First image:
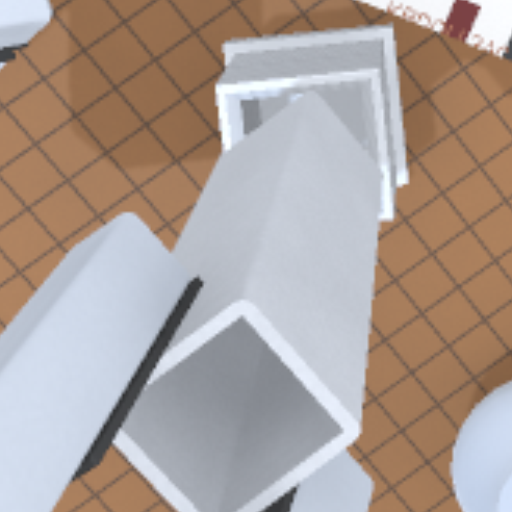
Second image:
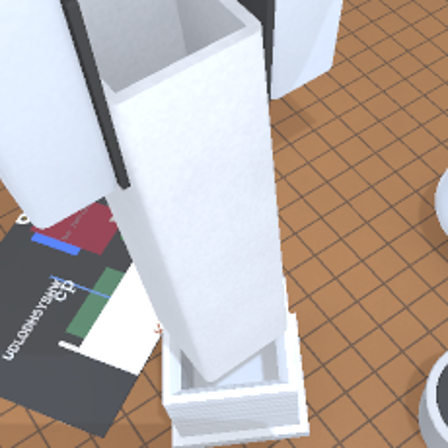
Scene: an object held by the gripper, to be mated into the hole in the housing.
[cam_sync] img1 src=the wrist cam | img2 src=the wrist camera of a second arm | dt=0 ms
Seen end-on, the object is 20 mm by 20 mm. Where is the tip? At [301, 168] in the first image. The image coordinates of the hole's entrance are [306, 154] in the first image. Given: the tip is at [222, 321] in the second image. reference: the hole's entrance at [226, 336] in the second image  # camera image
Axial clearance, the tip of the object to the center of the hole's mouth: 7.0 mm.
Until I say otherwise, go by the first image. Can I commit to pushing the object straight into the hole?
Not yet. Twist the object 31.8° clockwise, as seen from its back end. Then slide it straight in.
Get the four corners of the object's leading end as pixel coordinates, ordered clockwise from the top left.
[214, 159], [312, 86], [387, 177], [291, 248]
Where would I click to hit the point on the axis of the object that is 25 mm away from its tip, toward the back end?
[283, 231]
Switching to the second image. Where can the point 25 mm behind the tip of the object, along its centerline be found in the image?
[204, 252]
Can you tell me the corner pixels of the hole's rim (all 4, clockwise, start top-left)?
[177, 300], [270, 291], [278, 375], [179, 386]
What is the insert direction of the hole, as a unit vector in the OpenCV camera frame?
[0.00, 0.48, 0.88]
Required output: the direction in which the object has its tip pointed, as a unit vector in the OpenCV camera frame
[0.00, 0.48, 0.88]
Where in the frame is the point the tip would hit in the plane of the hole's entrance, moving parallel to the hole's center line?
[226, 336]
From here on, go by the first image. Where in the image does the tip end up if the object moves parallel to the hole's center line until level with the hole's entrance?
[306, 153]
